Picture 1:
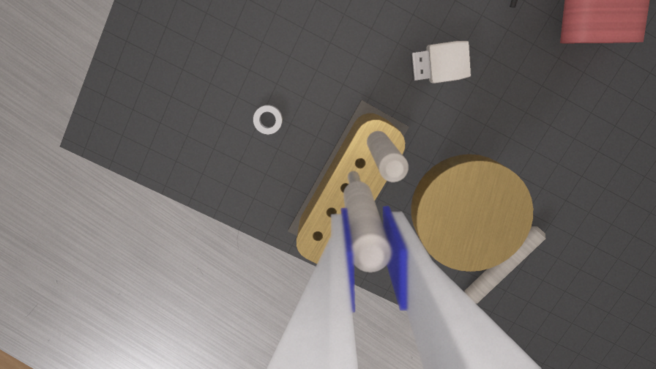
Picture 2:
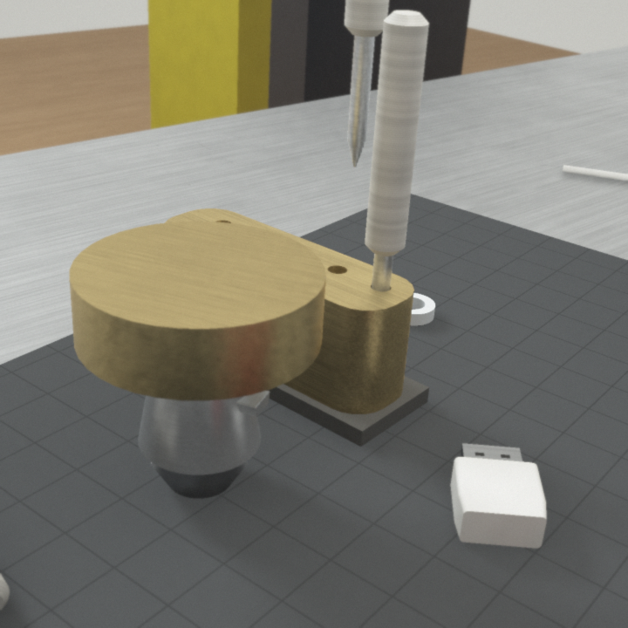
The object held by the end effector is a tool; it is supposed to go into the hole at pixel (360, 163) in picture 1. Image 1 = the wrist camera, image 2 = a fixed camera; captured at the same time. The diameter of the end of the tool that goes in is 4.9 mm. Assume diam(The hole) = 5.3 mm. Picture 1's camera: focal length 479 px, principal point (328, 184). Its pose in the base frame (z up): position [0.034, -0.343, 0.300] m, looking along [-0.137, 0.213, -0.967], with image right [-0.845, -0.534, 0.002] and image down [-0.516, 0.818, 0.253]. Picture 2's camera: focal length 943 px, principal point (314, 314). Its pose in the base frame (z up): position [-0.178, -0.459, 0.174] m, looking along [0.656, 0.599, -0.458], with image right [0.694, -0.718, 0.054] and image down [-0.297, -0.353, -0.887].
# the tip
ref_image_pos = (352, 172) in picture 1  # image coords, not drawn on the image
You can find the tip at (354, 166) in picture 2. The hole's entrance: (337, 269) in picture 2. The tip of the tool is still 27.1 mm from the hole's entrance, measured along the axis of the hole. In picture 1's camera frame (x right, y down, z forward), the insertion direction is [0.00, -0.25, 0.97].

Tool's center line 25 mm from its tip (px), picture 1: (355, 187)
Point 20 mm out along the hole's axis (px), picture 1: (363, 172)
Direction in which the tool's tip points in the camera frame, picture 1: [0.00, -0.25, 0.97]
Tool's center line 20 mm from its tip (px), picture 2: (360, 89)
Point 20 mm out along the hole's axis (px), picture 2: (342, 198)
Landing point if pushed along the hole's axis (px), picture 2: (347, 262)
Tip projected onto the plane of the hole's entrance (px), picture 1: (349, 159)
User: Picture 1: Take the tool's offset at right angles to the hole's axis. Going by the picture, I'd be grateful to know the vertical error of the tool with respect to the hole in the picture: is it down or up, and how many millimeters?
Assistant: Up, 1.7 mm
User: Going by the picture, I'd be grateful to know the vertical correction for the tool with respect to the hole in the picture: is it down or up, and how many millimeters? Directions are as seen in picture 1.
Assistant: Down, 1.7 mm
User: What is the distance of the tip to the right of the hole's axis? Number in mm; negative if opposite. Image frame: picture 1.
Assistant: -5.2
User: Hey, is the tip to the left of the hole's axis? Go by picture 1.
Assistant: Yes
